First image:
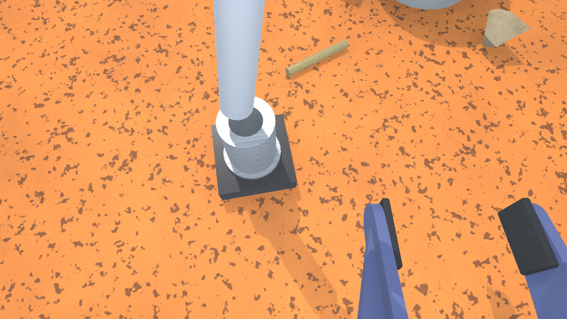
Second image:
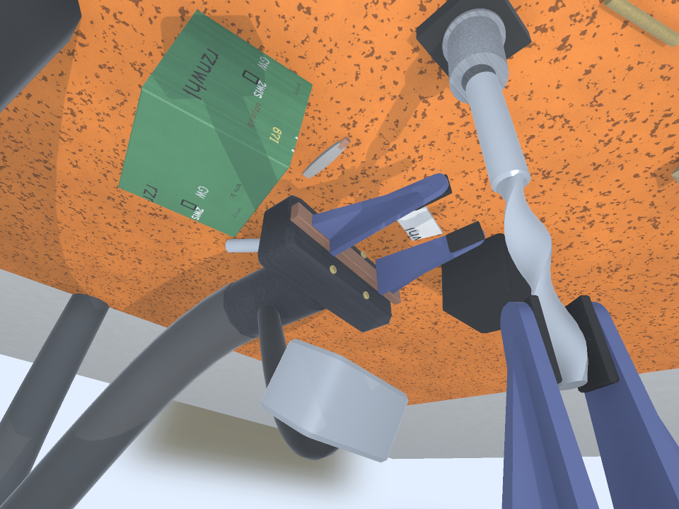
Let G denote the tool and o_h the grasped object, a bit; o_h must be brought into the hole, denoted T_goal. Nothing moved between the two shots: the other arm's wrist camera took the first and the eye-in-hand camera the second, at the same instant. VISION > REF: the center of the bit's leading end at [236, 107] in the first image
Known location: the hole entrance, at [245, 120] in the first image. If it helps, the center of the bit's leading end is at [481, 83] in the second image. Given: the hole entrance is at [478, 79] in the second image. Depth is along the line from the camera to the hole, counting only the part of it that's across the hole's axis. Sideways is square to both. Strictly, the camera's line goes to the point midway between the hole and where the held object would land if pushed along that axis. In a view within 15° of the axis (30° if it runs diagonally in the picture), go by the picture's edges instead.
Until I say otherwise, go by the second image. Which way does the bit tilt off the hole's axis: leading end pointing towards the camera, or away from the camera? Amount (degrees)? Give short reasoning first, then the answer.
If it were straight, the bit would be seen about 34° from end-on
It's seen about 41° from end-on
Its tail end leans 41 - 34 = 7° away from the camera, so its leading end points towards the camera
So: towards, 7°

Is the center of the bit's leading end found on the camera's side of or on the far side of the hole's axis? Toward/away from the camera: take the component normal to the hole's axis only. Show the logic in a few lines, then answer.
The second image: leading end at [481, 83], hole at [478, 79]
The first image: leading end at [236, 107], hole at [245, 120]
Let g be the gap along the axis, d the offset away from the second image's camera, and s the offset to the right in the second image
s ≈ 0.8 mm
In the second image it looks 1.5 mm out along the axis: 0.54 g + 0.84 d = 1.5
In the first image it looks 5.1 mm out along the axis: 0.49 g - 0.4 d + 0.78 s = 5.1
Solving: g = 6.9 mm, d = -2.7 mm
So: camera's side

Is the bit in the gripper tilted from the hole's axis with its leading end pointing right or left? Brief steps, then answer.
Leading end at [481, 83]
50 mm back along its center line: [512, 188]
If it were straight, that would be at [494, 178]
The difference has a component of 16.7 px right
At about 3.58 px/mm, that's 16.7 / 3.58 = 4.7 mm
Its tail end leans asin(4.7 / 50) = 5° that way, so its leading end points left
So: left
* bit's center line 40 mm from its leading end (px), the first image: [238, 10]
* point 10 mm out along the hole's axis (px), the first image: [242, 106]
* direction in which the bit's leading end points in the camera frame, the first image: [-0.14, 0.42, 0.90]
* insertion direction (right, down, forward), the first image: [0.00, 0.36, 0.93]
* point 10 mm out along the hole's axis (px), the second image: [480, 95]
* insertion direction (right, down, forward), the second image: [0.12, -0.81, 0.57]
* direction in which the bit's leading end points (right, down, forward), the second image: [-0.01, -0.86, 0.51]
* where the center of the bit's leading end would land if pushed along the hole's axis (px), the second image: [479, 72]
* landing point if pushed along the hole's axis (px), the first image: [239, 117]
